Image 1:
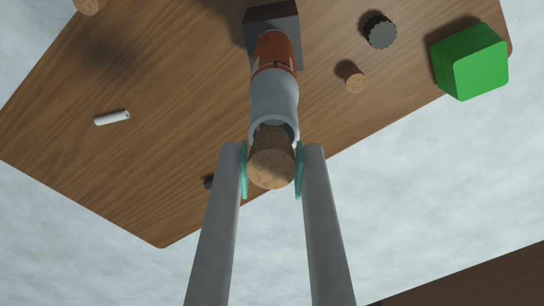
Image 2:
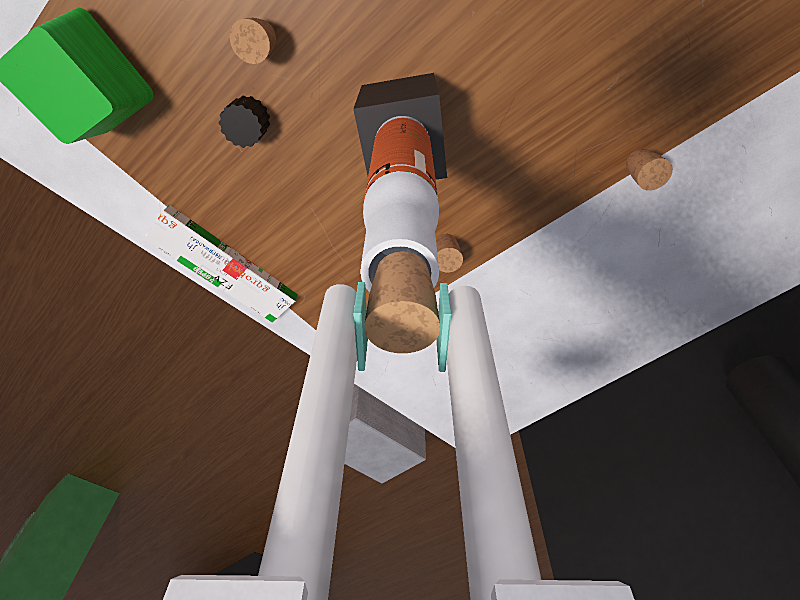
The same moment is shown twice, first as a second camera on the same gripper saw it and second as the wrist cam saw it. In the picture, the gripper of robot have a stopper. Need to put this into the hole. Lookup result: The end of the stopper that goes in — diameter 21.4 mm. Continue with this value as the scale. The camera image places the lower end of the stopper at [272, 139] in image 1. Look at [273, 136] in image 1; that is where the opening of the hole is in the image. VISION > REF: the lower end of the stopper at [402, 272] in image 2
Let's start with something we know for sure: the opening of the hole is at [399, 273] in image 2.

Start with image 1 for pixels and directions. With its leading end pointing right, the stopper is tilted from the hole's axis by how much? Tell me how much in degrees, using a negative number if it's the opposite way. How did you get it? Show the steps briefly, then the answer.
Leading end at [272, 139]
20 mm back along its center line: [271, 161]
If it were straight, that would be at [271, 164]
The difference has a component of 0.2 px left
At about 2.13 px/mm, that's 0.2 / 2.13 = 0.1 mm
Its back end leans asin(0.1 / 20) = 0° that way
Answer: 0
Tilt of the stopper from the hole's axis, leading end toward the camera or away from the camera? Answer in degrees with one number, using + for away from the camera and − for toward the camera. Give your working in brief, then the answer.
Leading end at [272, 139]
20 mm back along its center line: [271, 161]
If it were straight, that would be at [271, 164]
The difference has a component of 3.0 px toward the camera
At about 1.61 px/mm, that's 3.0 / 1.61 = 1.9 mm
Its back end leans asin(1.9 / 20) = 5° that way, so its leading end points away from the camera
Answer: 5
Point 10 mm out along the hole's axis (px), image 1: [273, 148]
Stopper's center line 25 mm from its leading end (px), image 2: [402, 325]
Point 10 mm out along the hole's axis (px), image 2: [399, 290]
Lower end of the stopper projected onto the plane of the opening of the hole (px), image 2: [402, 270]
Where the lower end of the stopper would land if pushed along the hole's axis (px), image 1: [272, 138]
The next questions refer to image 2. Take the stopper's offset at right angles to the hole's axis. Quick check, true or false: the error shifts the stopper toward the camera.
True
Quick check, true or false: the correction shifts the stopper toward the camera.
False
